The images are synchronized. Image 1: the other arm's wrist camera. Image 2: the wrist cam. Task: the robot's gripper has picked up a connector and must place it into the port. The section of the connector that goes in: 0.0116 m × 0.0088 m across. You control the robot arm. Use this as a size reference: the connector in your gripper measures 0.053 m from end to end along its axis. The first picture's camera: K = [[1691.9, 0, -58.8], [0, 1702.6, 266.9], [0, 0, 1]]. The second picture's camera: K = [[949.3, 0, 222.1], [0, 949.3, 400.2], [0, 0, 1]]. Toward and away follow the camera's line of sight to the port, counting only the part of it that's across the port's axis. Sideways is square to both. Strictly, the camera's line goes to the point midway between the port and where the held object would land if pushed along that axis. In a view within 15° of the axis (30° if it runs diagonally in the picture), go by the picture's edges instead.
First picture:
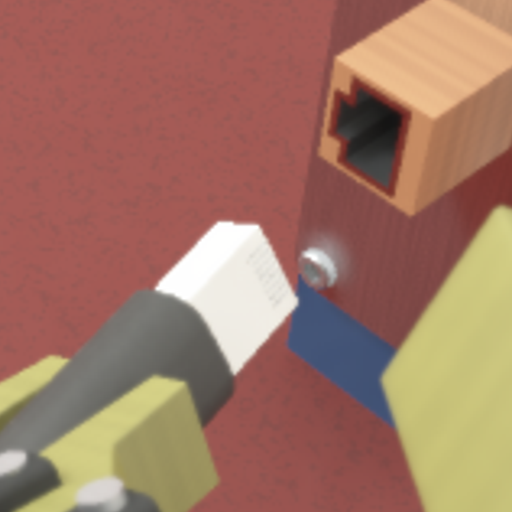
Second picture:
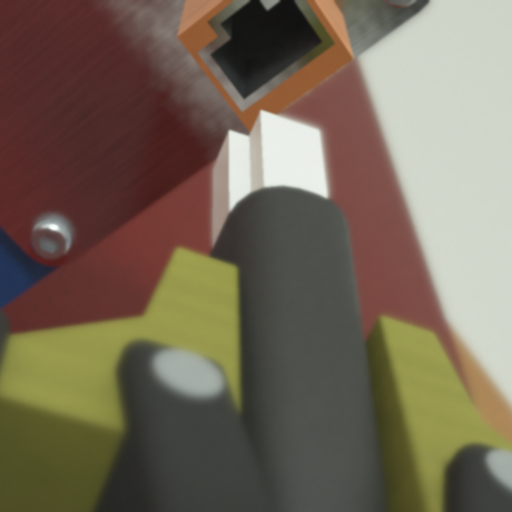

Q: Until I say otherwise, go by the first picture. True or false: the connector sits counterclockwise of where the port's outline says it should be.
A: True.
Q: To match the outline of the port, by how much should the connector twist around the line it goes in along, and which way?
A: Clockwise, 32°.
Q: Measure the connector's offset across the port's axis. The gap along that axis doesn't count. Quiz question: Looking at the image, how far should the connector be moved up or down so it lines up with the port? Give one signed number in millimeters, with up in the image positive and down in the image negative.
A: +4.7 mm
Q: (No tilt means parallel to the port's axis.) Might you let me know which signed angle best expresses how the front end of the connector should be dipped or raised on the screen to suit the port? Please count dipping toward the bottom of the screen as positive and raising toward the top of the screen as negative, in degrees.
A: +11°
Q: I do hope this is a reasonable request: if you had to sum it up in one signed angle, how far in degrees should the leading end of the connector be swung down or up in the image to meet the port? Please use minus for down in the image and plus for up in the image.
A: -11°
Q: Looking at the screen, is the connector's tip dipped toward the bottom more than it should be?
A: No
